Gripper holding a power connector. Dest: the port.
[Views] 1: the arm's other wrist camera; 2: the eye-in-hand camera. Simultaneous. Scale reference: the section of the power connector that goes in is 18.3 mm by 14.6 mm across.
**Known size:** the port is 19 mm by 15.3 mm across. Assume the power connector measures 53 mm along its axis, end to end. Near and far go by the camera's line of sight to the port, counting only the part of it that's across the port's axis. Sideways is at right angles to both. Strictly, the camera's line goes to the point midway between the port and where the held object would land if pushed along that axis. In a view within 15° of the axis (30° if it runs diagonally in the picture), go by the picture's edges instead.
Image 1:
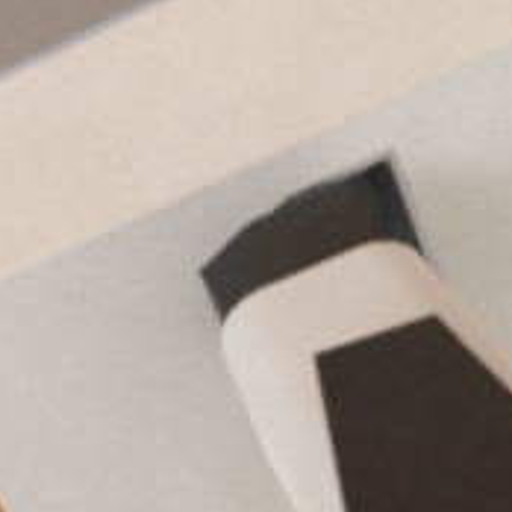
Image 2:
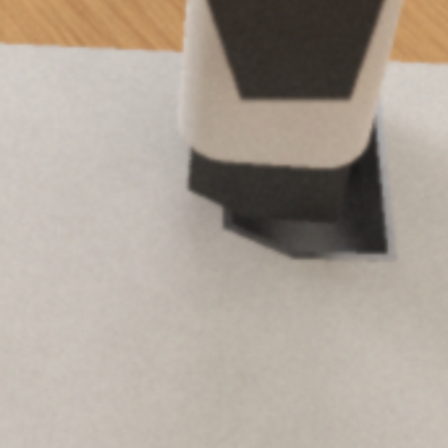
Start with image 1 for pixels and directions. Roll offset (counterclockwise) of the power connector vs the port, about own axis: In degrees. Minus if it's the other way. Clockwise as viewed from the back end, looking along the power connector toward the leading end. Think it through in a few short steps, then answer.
Across its leading end, its midline runs from [218, 321] to [369, 256]
Matched to the port, that would run from [219, 323] to [369, 254]
So it's rolled about 2° clockwise
Final answer: -2
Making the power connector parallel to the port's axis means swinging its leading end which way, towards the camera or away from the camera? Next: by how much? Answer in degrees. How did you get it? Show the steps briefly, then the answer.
Leading end at [293, 289]
10 mm back along its center line: [338, 355]
If it were straight, that would be at [337, 356]
The difference has a component of 0.6 px towards the camera
At about 9.06 px/mm, that's 0.6 / 9.06 = 0.1 mm
Its back end leans asin(0.1 / 10) = 1° that way, so its leading end points away from the camera
Final answer: towards, 1 deg
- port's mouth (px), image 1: [339, 272]
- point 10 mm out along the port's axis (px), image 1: [385, 336]
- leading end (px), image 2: [262, 144]
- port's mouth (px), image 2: [306, 171]
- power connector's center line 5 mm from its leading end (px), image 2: [267, 113]
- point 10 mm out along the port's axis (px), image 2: [318, 110]
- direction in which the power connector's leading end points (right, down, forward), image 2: [-0.11, 0.70, 0.71]
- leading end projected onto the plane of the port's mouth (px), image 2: [261, 154]
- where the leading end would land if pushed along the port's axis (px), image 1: [286, 278]
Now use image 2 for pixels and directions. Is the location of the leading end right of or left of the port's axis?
left
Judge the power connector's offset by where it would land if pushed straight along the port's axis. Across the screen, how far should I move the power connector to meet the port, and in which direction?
4.8 mm to the right
